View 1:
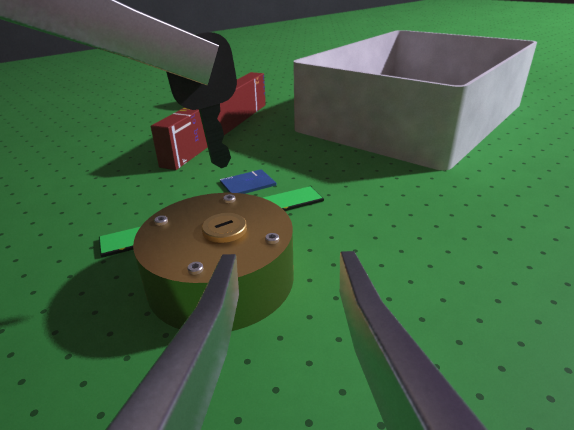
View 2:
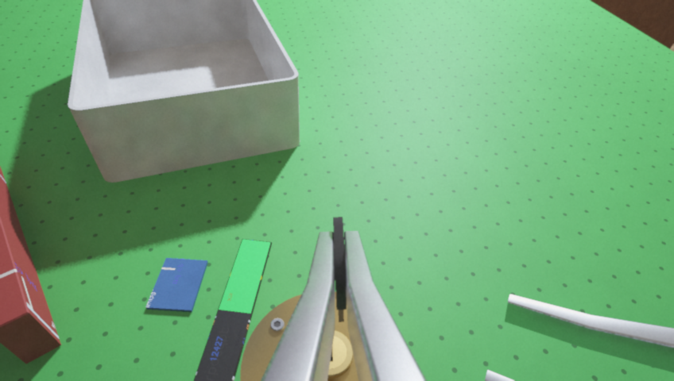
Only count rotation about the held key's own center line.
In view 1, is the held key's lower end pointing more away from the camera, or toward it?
Away

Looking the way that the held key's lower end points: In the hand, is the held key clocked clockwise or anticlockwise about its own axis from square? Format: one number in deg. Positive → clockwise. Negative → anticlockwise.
-0.9
